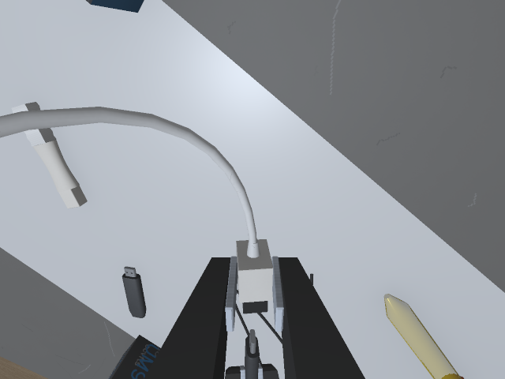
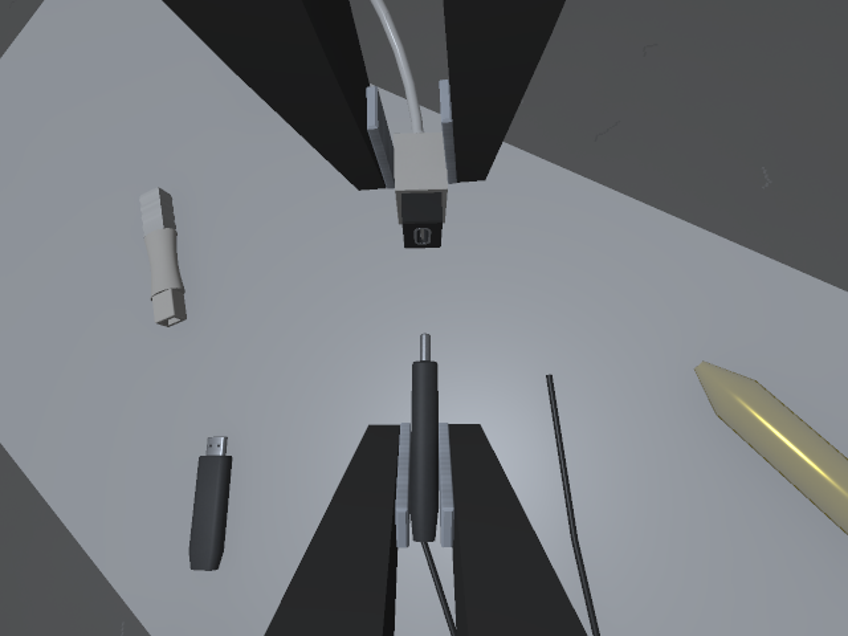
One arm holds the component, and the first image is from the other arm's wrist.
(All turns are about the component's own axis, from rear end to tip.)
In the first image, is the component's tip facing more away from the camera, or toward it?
Toward
